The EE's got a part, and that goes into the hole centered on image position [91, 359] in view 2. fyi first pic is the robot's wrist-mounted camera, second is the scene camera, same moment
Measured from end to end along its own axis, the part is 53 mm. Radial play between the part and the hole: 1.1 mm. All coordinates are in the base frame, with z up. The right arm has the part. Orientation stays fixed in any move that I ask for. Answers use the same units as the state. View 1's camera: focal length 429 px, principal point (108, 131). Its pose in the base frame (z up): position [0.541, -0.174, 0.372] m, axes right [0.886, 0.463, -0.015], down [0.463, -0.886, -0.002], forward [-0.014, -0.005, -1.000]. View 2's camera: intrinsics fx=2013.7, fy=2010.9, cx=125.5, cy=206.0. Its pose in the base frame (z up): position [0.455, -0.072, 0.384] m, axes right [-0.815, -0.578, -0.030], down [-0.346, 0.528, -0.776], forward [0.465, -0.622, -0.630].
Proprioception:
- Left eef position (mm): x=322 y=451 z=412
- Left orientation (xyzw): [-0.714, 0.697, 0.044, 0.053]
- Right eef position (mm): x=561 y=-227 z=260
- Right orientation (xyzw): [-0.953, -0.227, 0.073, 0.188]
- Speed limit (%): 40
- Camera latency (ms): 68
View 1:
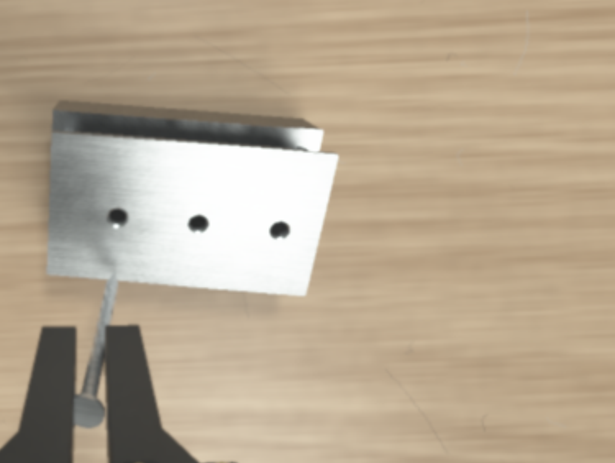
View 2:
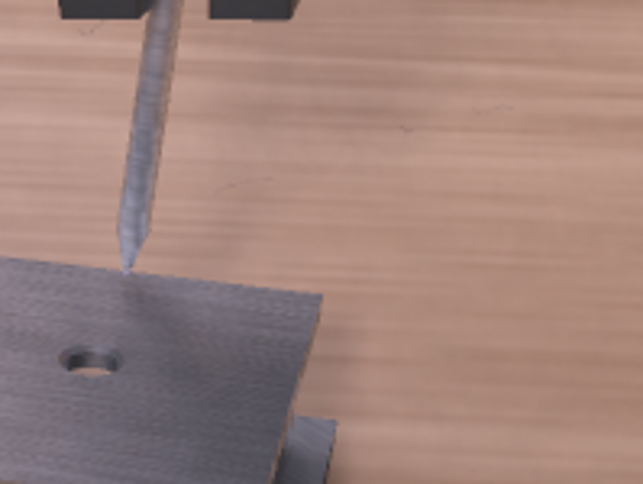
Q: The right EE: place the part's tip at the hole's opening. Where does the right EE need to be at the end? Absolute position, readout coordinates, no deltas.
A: x=553 y=-209 z=265
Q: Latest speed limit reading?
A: 40%
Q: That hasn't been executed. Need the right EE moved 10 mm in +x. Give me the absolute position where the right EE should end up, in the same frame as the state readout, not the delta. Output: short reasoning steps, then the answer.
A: Now at x=561 y=-227 z=260
Move by x=10 y=0 z=0
x: 561 + 10 = 571
y: -227 + 0 = -227
z: 260 + 0 = 260
Answer: x=571 y=-227 z=260
